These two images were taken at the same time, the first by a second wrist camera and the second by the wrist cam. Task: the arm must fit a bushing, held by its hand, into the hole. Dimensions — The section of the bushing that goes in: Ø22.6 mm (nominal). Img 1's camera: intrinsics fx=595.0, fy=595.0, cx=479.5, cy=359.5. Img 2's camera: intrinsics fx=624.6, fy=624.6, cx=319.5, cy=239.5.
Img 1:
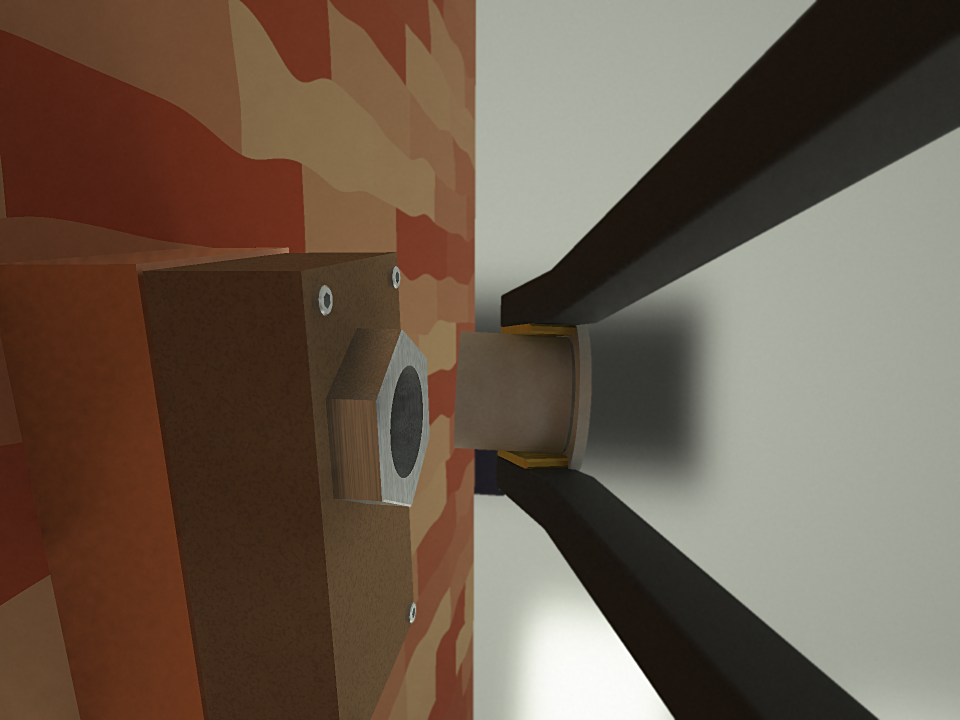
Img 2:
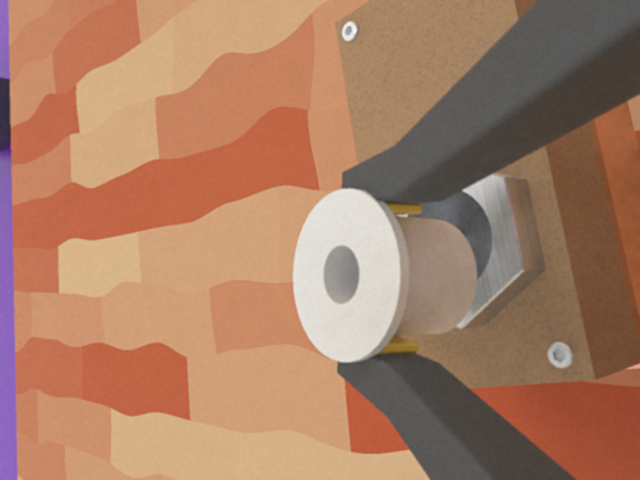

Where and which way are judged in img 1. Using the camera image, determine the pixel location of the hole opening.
(408, 421)
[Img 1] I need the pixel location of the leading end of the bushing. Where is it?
(458, 389)
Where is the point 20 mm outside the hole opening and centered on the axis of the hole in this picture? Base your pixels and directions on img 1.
(504, 425)
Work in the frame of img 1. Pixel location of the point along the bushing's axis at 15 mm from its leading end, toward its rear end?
(535, 393)
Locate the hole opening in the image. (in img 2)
(444, 240)
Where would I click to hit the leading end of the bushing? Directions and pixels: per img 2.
(432, 276)
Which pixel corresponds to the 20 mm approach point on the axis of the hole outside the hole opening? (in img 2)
(386, 239)
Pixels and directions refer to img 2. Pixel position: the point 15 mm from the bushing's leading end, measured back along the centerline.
(375, 275)
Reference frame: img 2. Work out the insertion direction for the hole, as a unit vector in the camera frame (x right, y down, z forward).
[0.70, 0.02, 0.71]
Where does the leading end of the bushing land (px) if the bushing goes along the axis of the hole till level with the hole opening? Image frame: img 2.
(463, 275)
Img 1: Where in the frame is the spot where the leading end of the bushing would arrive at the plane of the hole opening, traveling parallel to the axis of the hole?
(401, 387)
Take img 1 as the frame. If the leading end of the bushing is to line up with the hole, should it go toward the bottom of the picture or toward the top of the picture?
Down
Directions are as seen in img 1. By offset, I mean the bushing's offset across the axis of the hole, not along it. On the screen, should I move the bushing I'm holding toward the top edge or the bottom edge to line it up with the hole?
bottom
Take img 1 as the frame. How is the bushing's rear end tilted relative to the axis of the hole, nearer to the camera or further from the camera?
Further
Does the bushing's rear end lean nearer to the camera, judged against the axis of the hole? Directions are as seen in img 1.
No
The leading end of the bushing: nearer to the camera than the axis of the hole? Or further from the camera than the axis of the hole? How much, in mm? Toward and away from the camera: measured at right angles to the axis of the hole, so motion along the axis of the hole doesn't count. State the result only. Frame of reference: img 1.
5.5 mm nearer
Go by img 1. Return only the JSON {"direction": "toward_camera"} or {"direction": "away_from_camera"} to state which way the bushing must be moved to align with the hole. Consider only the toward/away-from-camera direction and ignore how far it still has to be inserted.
{"direction": "away_from_camera"}
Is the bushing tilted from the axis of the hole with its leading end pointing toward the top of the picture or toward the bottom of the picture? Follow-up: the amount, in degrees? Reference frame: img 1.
1° up
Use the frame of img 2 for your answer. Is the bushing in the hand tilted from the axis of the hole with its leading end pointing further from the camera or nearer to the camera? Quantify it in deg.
9° nearer
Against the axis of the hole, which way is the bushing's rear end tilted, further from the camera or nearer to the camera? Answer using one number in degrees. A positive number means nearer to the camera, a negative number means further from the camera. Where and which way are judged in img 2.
-9
